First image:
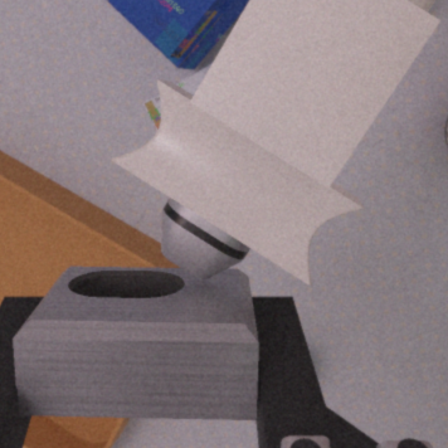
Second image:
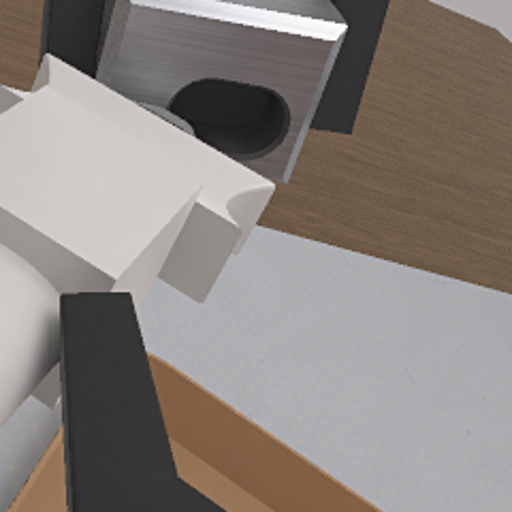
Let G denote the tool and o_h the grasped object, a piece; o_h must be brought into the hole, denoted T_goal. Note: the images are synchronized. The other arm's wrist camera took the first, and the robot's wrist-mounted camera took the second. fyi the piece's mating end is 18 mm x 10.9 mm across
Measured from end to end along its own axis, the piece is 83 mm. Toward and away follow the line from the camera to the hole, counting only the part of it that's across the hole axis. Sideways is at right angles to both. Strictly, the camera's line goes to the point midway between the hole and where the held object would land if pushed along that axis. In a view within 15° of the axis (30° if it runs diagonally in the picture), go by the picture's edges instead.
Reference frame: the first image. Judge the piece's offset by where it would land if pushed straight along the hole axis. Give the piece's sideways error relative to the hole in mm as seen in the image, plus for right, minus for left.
+11.1 mm

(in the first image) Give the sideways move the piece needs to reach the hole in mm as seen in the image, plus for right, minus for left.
-11.1 mm

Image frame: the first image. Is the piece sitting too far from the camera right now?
Yes

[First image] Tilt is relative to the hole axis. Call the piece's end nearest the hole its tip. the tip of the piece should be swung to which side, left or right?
right

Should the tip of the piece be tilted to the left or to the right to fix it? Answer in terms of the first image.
The tip should be tilted to the right.

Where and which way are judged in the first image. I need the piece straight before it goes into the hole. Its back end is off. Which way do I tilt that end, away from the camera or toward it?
Away from the camera.
